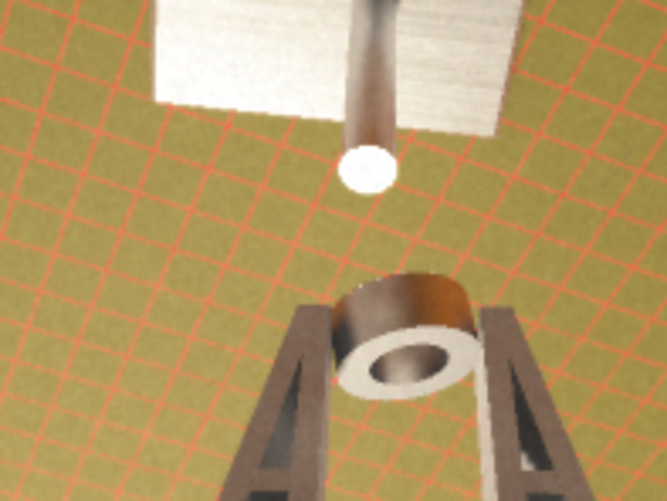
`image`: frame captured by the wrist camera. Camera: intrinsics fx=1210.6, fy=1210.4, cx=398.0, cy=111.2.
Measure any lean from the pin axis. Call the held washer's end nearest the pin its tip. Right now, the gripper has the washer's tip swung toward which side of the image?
Left
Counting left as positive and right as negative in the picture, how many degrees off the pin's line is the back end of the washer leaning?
-10°
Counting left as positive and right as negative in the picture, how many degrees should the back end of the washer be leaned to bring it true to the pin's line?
10°
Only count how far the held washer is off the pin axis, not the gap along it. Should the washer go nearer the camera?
Yes
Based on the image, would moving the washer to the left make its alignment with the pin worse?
No
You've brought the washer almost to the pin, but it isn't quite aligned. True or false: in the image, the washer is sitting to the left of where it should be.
False
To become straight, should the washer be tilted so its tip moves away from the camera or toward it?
It should be tilted so its tip moves away from the camera.
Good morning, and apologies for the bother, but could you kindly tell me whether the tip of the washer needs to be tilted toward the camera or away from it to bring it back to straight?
Away
